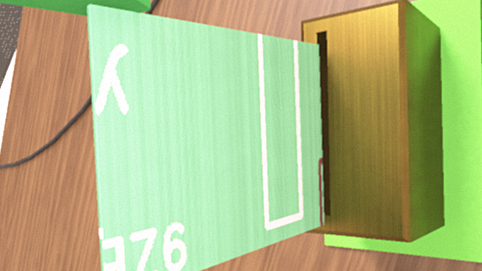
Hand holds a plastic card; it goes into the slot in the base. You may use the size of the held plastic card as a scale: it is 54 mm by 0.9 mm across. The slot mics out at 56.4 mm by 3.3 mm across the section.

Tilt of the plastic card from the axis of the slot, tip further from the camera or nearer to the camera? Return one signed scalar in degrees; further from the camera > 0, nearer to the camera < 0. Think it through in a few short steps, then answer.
If it were straight, the plastic card would be seen about 22° from end-on
It's seen about 26° from end-on
Its back end leans 26 - 22 = 4° further from the camera, so its tip points nearer to the camera
Final answer: -4
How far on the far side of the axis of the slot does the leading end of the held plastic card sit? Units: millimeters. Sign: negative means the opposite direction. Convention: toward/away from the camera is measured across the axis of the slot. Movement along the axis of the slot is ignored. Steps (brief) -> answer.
Tip at (320, 135), slot at (323, 123)
Gap along the axis ≈ 3.0 mm
Pushed straight in, it lands at (324, 135)
Its miss has a component of 2.5 px nearer to the camera
Scale that way ≈ 3.27 px/mm
Offset = 2.5 / 3.27 = 0.8 mm
Final answer: -0.8
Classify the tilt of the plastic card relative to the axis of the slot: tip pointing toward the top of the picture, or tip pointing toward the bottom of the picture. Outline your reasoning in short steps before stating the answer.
Tip at (320, 135)
50 mm back along its center line: (218, 145)
If it were straight, that would be at (230, 129)
The difference has a component of 17.5 px toward the bottom of the picture
At about 4.4 px/mm, that's 17.5 / 4.4 = 4.0 mm
Its back end leans asin(4.0 / 50) = 5° that way, so its tip points toward the top of the picture
Final answer: up
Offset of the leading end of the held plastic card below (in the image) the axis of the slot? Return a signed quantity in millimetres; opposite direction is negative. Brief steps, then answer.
Tip at (320, 135), slot at (323, 123)
Gap along the axis ≈ 3.0 mm
Pushed straight in, it lands at (324, 135)
Its miss has a component of 12.4 px toward the bottom of the picture
Scale that way ≈ 3.29 px/mm
Offset = 12.4 / 3.29 = 3.8 mm
Final answer: +3.8
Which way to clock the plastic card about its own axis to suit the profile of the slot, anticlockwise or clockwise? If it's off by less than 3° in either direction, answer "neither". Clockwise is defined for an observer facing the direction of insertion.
neither
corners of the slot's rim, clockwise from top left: (316, 32), (327, 30), (330, 216), (319, 215)
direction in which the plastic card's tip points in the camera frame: [0.74, -0.07, 0.67]
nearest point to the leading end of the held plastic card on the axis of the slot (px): (319, 122)
